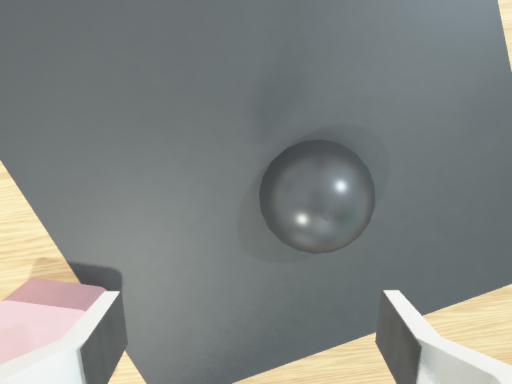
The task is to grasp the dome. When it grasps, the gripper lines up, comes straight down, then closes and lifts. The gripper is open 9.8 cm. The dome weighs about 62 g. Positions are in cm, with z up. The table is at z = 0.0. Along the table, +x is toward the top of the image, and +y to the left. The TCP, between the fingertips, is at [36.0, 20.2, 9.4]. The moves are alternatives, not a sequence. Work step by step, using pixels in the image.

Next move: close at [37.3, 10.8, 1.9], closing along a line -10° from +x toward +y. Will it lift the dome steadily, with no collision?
Open fingertips: [384, 288] and [431, 136]
Their height above the table: 1.9 cm
Way in: clear.
Between the pads: nothing. They close 1.0 cm to the side of it.
Answer: No.

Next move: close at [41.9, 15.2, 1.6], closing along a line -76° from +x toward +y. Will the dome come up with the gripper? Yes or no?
Open fingertips: [255, 161] and [423, 120]
Their height above the table: 1.6 cm
Way in: clear.
The fingers overlap it by 1.3 cm from their tips.
They only catch its edge, so the first finger pushes it aside.
Answer: No
